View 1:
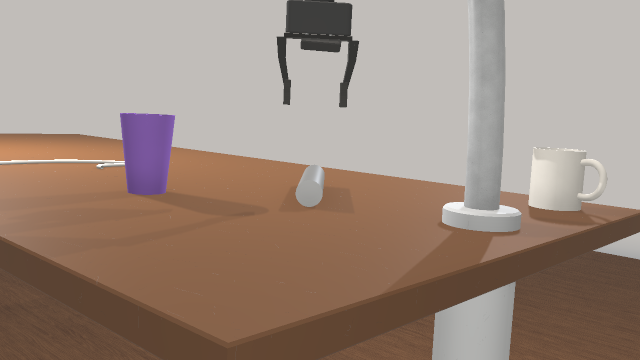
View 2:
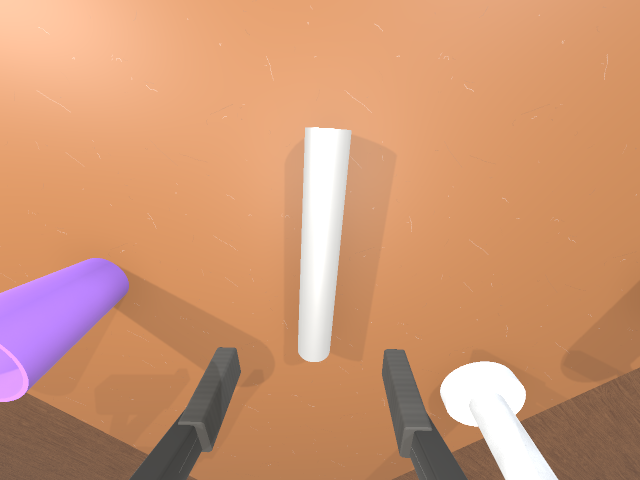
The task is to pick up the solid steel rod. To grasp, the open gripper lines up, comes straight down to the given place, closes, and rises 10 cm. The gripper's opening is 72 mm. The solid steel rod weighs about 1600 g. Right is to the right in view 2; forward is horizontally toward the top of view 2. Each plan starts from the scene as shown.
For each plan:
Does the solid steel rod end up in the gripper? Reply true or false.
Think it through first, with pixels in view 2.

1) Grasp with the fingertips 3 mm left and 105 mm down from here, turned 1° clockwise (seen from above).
Open fingertips: [275, 262] and [356, 263]
Their height above the table: 26 mm
Way in: clear.
The fingers overlap it by 9 mm from their tips.
They meet a corner or a slope.
That's too steep for friction to hold.
Answer: false

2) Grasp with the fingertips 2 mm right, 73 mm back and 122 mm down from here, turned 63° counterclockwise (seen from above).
Open fingertips: [306, 339] and [336, 291]
Their height above the table: 9 mm
Way in: a finger hits the solid steel rod at [311, 361].
Answer: false
